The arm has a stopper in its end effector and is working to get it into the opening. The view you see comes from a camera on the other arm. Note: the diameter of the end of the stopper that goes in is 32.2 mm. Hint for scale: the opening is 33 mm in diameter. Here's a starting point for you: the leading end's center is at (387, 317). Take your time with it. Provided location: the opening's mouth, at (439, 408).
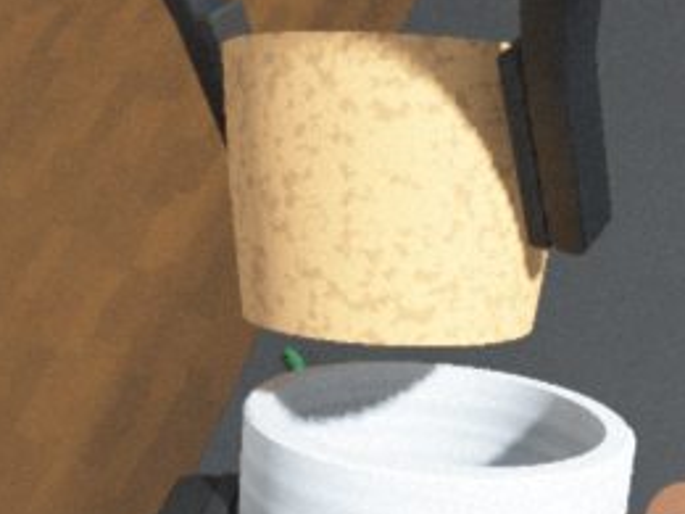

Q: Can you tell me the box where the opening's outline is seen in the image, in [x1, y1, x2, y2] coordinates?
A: [272, 366, 607, 467]
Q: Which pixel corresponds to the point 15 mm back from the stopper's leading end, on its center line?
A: (395, 167)
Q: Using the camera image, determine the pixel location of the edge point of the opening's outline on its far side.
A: (437, 368)
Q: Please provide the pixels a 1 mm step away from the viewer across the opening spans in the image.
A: 2.9
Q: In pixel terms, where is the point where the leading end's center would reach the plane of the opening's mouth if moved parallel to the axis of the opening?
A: (381, 394)
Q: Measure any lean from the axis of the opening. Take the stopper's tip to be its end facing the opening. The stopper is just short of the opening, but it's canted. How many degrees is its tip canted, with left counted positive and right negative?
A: -2°
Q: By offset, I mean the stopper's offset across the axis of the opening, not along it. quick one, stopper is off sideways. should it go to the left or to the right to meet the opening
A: to the right
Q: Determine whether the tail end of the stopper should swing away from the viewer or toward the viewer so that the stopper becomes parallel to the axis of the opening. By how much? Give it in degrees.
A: 1 degree toward
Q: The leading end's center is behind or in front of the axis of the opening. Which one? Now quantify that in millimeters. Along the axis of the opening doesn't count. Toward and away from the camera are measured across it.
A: 3.3 mm behind
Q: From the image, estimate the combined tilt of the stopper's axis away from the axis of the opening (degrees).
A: 2
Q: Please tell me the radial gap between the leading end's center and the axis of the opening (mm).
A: 6.7
